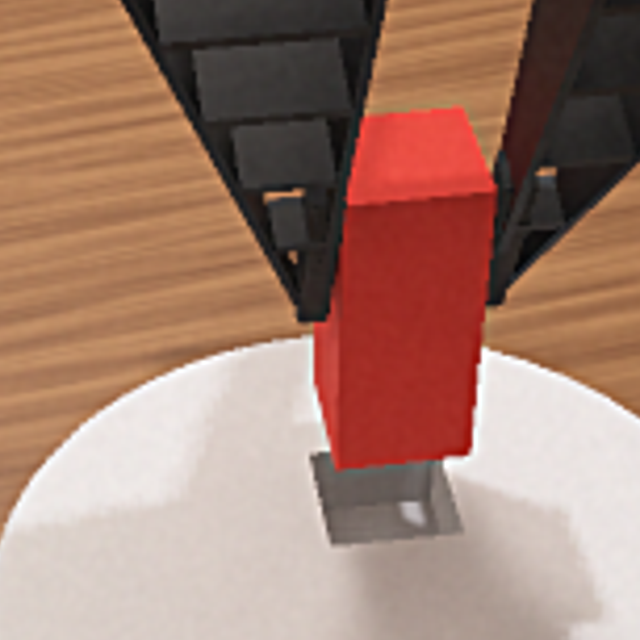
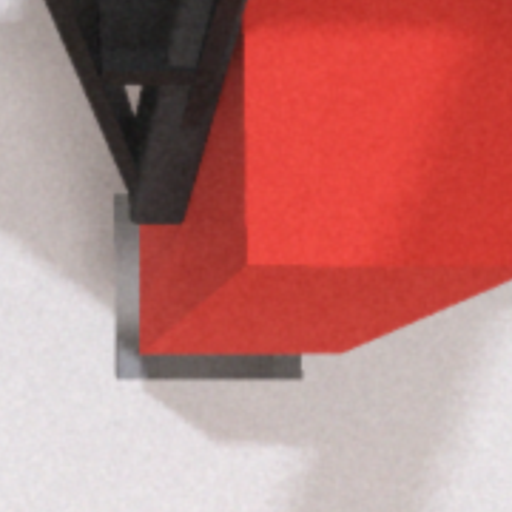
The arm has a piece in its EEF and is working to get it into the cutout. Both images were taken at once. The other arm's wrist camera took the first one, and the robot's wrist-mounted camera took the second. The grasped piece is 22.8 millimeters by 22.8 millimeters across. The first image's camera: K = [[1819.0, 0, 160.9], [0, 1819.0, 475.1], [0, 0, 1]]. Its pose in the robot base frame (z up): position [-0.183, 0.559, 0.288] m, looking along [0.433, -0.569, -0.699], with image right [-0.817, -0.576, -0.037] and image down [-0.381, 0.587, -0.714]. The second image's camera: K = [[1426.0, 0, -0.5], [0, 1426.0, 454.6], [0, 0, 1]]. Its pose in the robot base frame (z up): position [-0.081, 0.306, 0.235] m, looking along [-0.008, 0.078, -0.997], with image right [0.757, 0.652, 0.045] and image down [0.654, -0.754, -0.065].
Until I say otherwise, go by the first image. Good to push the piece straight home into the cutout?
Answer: Yes. It's lined up and straight, so guide it straight in.
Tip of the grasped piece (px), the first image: (390, 418)
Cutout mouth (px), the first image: (384, 492)
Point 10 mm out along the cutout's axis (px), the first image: (387, 451)
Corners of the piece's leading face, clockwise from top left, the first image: (313, 381), (441, 368), (470, 456), (335, 470)
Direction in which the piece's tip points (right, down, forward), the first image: [0.05, 0.72, 0.69]
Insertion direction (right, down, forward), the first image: [0.04, 0.71, 0.70]
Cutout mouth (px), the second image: (208, 286)
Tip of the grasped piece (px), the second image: (238, 254)
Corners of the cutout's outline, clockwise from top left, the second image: (113, 193), (298, 194), (302, 379), (115, 379)
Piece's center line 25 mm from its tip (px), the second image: (296, 203)
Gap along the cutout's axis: 18.3 mm
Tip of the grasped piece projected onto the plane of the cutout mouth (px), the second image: (208, 284)
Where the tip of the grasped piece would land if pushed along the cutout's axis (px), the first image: (385, 493)
